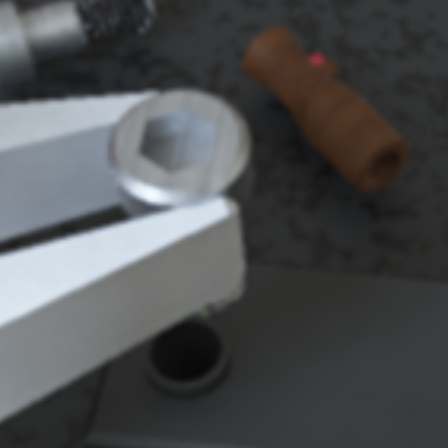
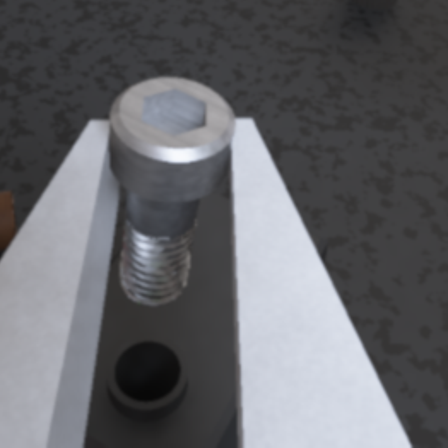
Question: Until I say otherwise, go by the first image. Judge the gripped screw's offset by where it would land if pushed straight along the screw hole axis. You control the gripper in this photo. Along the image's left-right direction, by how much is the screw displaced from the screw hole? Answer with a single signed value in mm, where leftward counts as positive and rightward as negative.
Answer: -5.6 mm
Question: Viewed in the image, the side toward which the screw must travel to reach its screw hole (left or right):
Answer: Left
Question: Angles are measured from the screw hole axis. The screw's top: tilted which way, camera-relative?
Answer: Toward the camera.
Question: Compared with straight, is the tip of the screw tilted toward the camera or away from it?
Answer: The tip is tilted 4.6° away from the camera.
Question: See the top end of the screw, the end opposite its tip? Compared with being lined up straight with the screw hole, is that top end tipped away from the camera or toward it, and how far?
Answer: Toward the camera, 4.6 degrees.
